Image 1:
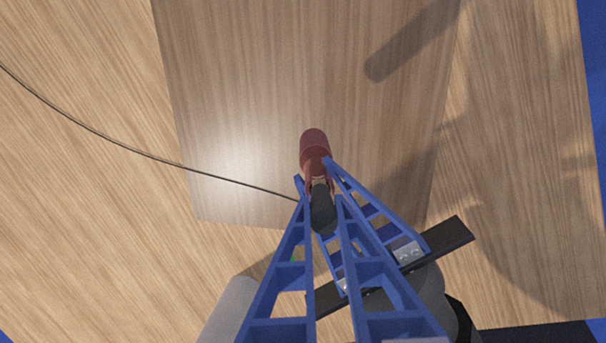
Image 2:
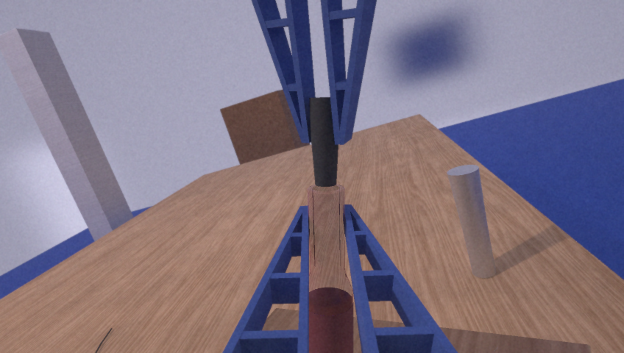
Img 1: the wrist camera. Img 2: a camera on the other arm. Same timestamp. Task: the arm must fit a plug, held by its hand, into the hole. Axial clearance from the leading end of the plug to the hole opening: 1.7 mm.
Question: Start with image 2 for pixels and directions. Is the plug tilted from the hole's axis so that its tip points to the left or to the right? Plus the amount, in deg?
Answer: 0°

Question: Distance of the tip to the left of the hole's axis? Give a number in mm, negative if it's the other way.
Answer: 0

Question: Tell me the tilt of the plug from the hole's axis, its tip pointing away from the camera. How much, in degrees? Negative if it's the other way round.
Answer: 0

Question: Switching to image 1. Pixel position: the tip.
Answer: [320, 191]

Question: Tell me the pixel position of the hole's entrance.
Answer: [319, 190]

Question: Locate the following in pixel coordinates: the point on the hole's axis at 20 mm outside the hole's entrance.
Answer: [321, 205]

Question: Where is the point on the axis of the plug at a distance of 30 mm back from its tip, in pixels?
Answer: [323, 215]

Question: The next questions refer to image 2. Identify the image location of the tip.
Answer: [325, 184]

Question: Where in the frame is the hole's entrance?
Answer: [325, 187]

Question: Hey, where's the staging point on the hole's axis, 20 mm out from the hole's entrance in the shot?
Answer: [325, 142]

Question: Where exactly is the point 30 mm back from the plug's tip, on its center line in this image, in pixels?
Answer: [324, 114]

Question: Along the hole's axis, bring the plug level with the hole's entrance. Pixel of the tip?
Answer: [325, 187]

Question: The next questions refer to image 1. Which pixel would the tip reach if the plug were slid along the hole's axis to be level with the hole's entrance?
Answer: [319, 190]

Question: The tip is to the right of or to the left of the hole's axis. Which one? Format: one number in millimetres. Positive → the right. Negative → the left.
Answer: 0
